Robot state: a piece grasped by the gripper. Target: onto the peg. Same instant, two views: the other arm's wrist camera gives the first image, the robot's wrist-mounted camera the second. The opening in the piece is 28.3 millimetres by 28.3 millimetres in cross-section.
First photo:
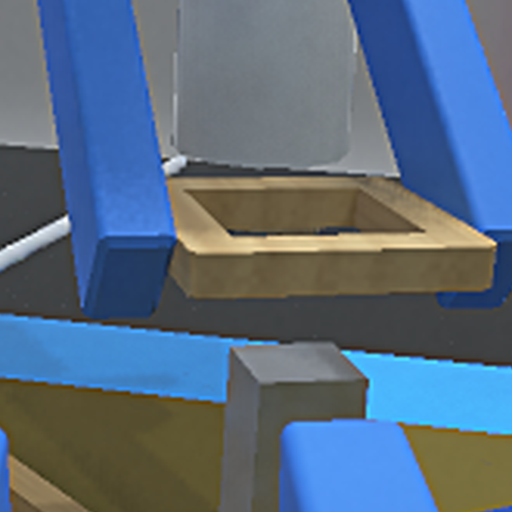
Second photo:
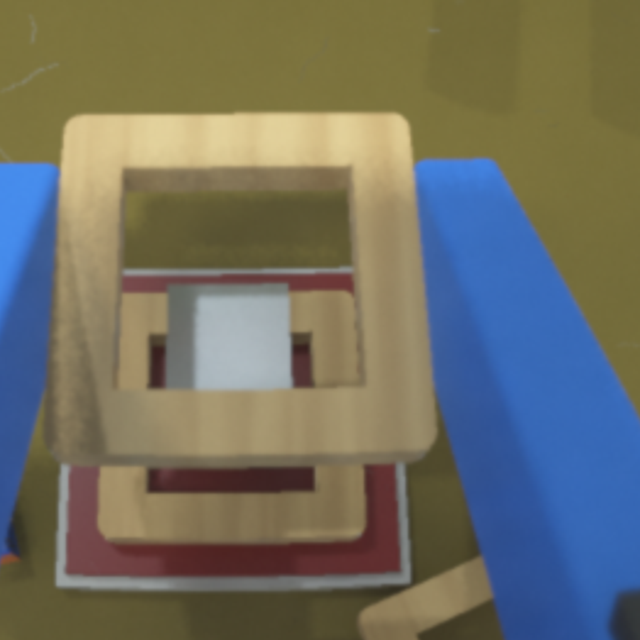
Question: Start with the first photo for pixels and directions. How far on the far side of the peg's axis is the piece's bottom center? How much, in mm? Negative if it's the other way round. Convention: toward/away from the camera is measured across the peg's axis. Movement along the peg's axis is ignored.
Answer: -0.5
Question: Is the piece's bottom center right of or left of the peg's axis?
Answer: Left
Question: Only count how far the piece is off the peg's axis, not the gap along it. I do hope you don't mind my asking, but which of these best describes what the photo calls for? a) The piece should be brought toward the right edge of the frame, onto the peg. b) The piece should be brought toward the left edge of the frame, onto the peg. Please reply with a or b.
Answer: a
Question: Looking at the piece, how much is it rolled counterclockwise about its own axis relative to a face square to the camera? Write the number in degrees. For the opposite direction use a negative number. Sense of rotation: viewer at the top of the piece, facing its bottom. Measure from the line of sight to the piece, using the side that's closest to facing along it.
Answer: 19
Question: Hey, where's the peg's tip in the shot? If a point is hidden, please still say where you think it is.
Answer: (297, 361)
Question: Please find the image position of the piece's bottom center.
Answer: (297, 252)
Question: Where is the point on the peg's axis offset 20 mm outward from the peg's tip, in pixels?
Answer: (307, 233)
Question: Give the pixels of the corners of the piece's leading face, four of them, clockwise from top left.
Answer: (124, 219), (382, 214), (496, 291), (189, 300)
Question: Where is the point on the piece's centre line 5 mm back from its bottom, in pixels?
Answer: (299, 219)
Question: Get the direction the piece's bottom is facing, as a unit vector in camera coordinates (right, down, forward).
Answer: [-0.03, 0.94, 0.33]
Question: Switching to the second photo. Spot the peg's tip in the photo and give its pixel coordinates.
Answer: (228, 341)
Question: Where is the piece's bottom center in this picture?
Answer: (238, 293)
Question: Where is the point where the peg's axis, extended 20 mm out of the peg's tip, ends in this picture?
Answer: (226, 285)
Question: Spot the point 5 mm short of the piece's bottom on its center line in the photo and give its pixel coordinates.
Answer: (238, 277)
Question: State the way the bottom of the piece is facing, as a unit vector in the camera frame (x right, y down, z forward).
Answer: [0.00, 0.53, 0.85]
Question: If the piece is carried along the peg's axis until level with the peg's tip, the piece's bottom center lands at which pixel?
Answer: (238, 340)
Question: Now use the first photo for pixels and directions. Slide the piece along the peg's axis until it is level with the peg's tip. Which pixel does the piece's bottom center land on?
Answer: (288, 362)
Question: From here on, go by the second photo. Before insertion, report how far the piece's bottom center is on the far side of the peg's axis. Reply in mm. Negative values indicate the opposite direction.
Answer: 0.0
